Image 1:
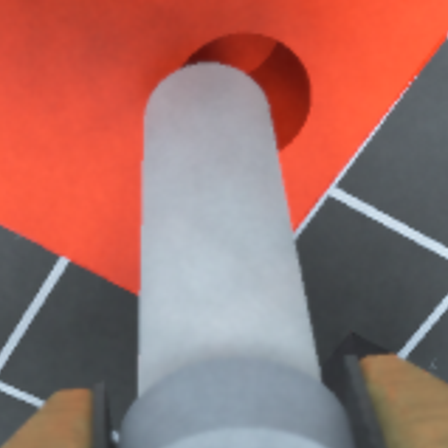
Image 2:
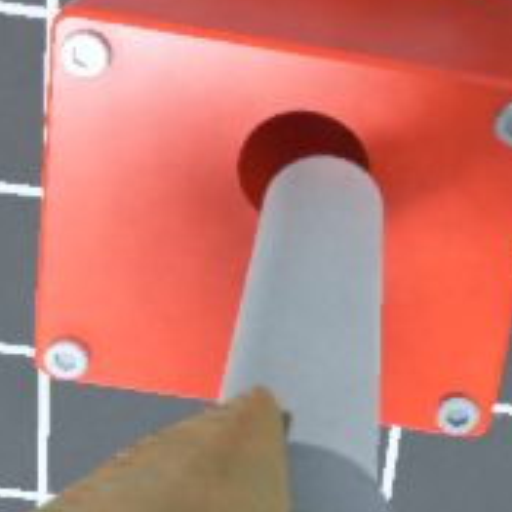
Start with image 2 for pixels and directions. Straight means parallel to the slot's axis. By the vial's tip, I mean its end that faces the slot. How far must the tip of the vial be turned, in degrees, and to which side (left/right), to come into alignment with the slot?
3.5 degrees, right
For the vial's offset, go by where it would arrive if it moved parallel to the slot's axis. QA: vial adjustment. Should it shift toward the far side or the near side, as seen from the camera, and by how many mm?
Near side, 3 mm
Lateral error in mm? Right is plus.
4 mm
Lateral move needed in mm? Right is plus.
-4 mm
